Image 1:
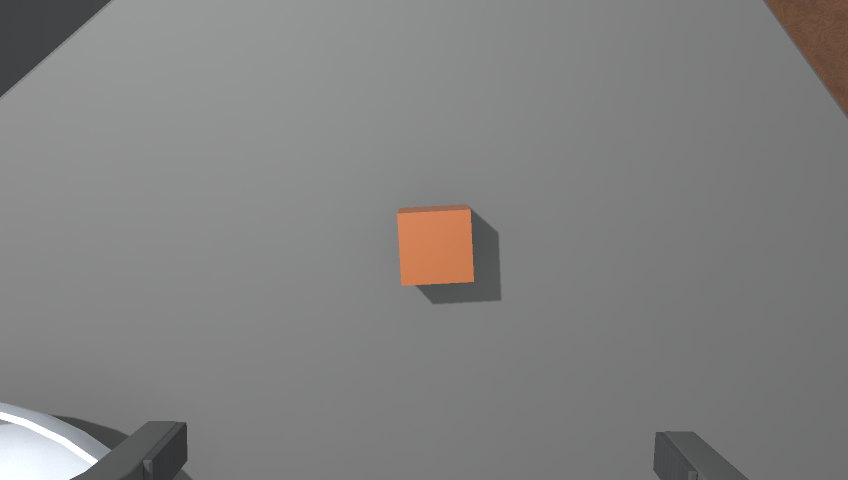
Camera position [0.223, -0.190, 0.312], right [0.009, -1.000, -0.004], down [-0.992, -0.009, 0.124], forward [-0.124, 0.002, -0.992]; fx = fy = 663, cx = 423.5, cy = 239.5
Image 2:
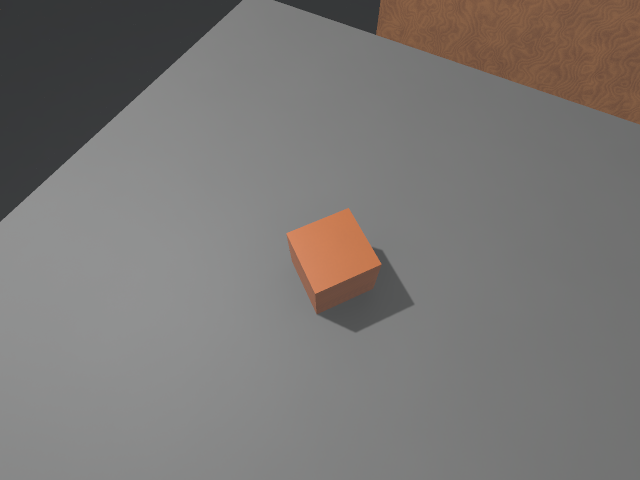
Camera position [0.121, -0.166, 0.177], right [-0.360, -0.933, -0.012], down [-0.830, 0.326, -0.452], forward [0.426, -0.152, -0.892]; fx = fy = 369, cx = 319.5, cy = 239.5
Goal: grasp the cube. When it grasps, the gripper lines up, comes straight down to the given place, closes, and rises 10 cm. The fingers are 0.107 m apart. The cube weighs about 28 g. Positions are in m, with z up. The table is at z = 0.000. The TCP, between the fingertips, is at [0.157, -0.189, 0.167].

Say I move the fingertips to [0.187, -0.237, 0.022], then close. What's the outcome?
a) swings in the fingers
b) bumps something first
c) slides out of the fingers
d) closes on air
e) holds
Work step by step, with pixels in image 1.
Open fingertips: [410, 238] and [653, 243]
Their height above the table: 0.022 m
Way in: a finger hits the cube at [406, 251].
Answer: b
